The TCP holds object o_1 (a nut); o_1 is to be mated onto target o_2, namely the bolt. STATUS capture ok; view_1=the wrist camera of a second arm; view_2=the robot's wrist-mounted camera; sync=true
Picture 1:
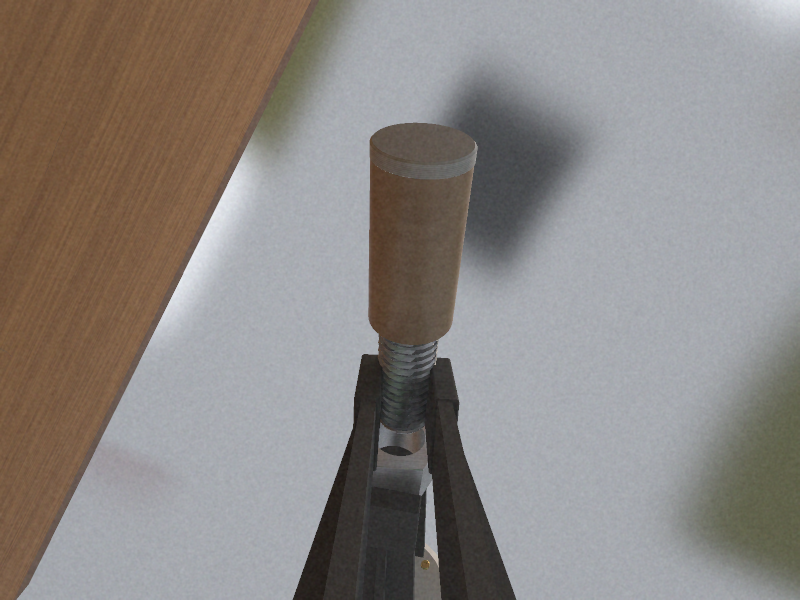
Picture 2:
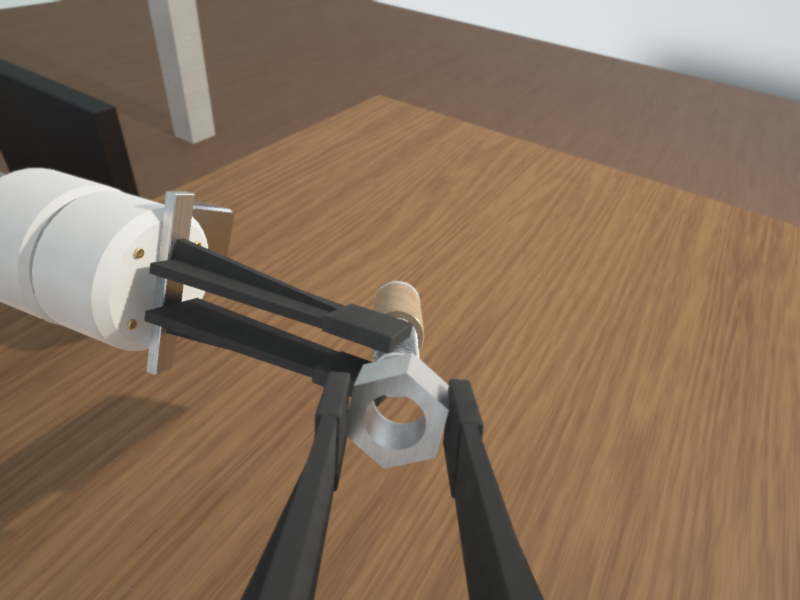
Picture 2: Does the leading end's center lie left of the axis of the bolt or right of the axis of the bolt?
Right
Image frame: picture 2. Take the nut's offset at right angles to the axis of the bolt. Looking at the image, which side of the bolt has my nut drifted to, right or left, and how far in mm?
Right, 2.0 mm
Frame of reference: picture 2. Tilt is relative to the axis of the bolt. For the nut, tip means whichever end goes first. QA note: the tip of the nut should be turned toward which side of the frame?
Left
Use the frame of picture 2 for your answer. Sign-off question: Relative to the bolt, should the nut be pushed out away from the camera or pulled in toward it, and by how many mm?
In toward the camera, 1.4 mm
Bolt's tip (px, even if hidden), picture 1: [403, 413]
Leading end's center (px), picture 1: [398, 435]
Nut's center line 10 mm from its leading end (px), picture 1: [396, 453]
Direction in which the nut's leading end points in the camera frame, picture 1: [0.11, -0.87, -0.49]
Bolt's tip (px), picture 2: [396, 376]
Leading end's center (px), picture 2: [401, 397]
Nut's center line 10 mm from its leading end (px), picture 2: [397, 411]
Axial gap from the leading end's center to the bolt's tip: 15.7 mm
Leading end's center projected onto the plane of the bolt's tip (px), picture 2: [401, 379]
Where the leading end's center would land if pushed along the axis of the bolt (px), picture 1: [400, 408]
